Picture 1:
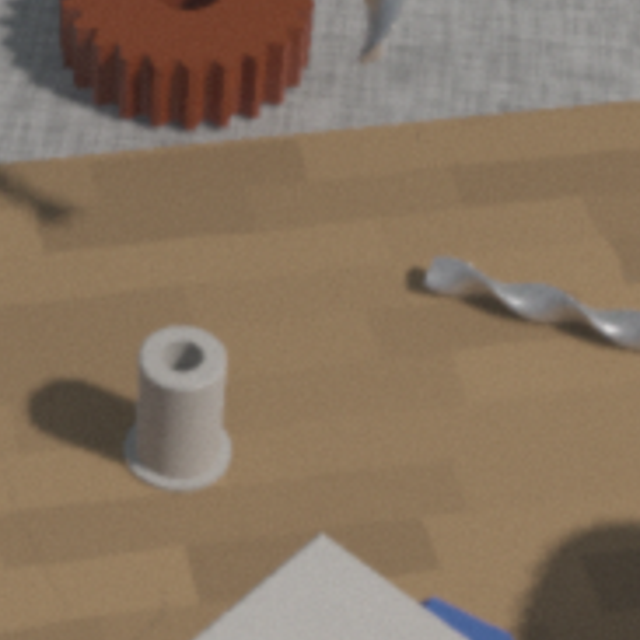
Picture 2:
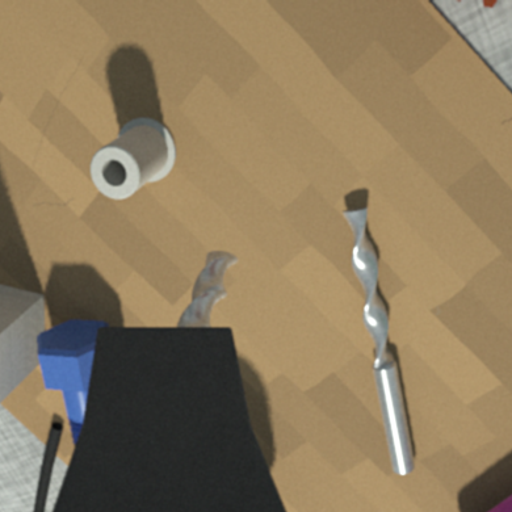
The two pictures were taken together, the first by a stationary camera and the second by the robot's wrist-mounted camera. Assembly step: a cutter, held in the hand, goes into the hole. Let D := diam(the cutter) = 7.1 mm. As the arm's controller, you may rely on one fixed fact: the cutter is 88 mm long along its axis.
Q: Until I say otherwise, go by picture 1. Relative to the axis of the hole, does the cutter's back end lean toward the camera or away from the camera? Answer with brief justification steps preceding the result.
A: If it were straight, the cutter would be seen about 52° from end-on
It's seen about 60° from end-on
Its back end leans 60 - 52 = 8° away from the camera, so its leading end points toward the camera
Answer: away
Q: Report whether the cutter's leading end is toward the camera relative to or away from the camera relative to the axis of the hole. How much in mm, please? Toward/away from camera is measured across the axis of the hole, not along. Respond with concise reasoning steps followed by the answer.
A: Picture 1: leading end at [371, 55], hole at [182, 356]
Picture 2: leading end at [222, 257], hole at [114, 173]
Let g be the gap along the axis, d the offset away from picture 1's camera, and s the offset to the right in picture 1
s ≈ 26.0 mm
In picture 1 it looks 49.6 mm out along the axis: 0.69 g + 0.72 d - 0.04 s = 49.6
In picture 2 it looks -9.1 mm out along the axis: 0.49 g - 0.87 d + 0.05 s = -9.1
Solving: g = 38.4 mm, d = 33.6 mm
Answer: 33.6 mm away
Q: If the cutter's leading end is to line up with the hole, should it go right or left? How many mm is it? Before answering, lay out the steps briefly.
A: Leading end at [371, 55], hole at [182, 356]
Gap along the axis ≈ 38.3 mm
Pushed straight in, it lands at [348, 231]
Its miss has a component of 153.1 px right
Scale that way ≈ 5.88 px/mm
Offset = 153.1 / 5.88 = 26.0 mm
Answer: 26.0 mm left
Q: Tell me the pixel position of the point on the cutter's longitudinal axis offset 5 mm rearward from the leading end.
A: [377, 28]
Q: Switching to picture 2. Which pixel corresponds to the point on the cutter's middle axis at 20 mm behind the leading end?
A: [208, 295]
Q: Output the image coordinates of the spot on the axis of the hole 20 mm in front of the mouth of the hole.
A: [82, 196]
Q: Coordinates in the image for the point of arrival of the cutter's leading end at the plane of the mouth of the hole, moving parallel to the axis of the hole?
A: [265, 202]
